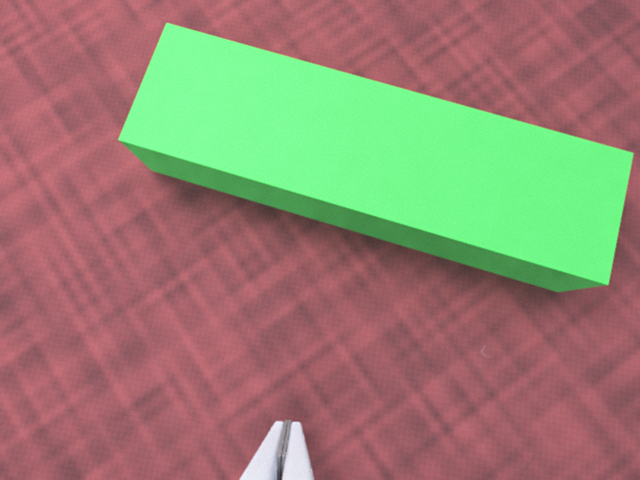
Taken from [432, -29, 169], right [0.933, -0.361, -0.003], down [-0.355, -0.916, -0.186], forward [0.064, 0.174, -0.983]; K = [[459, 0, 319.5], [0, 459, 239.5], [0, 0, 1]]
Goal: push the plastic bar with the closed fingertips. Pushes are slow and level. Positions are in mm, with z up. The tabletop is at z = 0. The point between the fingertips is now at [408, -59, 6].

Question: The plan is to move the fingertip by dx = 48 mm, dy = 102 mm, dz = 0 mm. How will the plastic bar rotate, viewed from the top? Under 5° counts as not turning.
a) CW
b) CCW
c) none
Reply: a

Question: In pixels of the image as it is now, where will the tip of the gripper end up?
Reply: [312, 122]

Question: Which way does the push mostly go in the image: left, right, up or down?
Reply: up

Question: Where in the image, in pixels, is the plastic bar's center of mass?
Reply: [369, 162]

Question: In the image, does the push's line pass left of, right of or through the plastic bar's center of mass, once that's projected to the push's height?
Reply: Left of it
